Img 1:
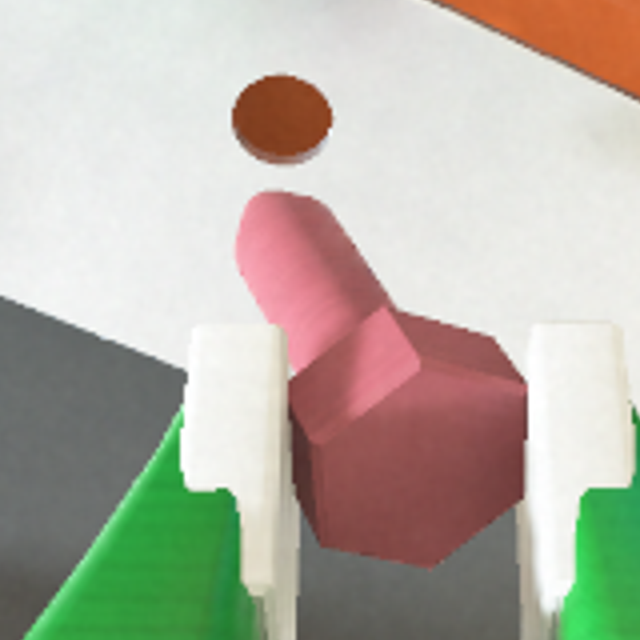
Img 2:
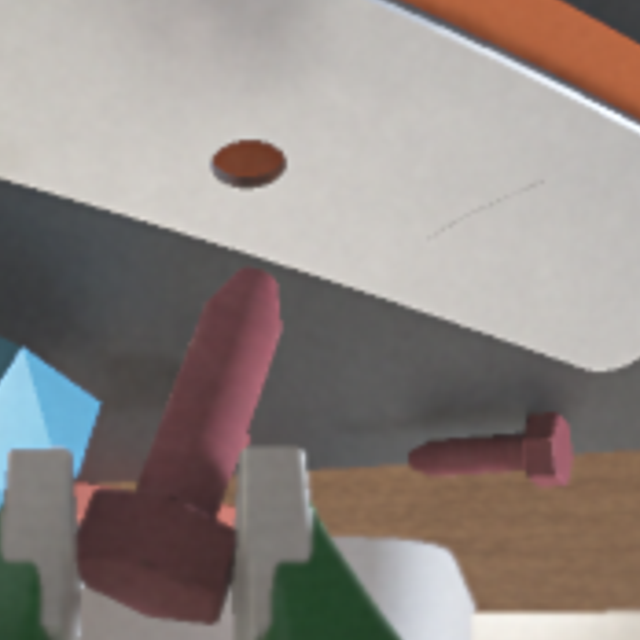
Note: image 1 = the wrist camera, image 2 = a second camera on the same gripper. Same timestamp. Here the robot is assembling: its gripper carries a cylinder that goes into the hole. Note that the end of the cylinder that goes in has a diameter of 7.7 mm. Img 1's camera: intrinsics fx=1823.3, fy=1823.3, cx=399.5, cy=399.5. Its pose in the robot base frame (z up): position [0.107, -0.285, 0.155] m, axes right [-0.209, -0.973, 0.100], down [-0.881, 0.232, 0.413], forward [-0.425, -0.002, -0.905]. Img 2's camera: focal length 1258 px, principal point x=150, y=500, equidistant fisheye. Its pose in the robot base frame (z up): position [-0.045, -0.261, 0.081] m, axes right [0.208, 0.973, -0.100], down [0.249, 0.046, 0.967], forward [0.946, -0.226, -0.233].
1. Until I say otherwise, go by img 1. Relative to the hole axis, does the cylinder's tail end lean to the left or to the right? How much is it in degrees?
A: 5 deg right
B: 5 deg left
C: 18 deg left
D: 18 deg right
D
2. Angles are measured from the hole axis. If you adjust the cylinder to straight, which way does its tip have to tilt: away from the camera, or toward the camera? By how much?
Toward the camera, 6 degrees
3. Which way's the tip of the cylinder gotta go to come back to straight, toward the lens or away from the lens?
Toward
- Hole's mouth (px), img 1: x=282, y=121
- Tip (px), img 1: x=270, y=216
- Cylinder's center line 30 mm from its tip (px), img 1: x=408, y=441
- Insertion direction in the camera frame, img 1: [0.00, -0.59, 0.81]
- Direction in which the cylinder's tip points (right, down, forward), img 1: [-0.32, -0.52, 0.79]
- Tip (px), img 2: x=256, y=280
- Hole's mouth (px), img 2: x=248, y=164
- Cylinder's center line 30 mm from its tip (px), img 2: x=156, y=559
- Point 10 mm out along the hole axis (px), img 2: x=253, y=241
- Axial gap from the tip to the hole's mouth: 15 mm
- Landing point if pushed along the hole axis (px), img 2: x=249, y=165
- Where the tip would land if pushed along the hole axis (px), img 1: x=281, y=120
